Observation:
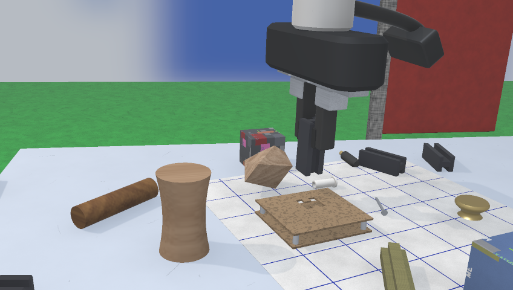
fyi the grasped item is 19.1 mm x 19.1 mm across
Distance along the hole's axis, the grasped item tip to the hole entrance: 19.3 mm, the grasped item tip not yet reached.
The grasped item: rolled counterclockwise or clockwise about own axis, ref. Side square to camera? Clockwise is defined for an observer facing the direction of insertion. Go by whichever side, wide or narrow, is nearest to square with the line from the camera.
Counterclockwise

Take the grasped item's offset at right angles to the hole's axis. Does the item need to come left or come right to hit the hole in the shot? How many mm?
Right, 4 mm

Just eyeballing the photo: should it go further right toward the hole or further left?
It should go further right.

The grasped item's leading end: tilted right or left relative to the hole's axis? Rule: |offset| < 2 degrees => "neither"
neither

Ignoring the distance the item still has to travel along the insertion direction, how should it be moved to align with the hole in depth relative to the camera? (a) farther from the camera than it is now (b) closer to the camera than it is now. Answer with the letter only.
b
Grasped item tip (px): (308, 171)
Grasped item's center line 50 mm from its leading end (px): (313, 122)
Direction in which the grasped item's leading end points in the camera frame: [-0.05, 0.94, 0.34]
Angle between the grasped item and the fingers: 2 degrees
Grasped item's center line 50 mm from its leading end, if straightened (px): (312, 122)
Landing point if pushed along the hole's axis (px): (307, 190)
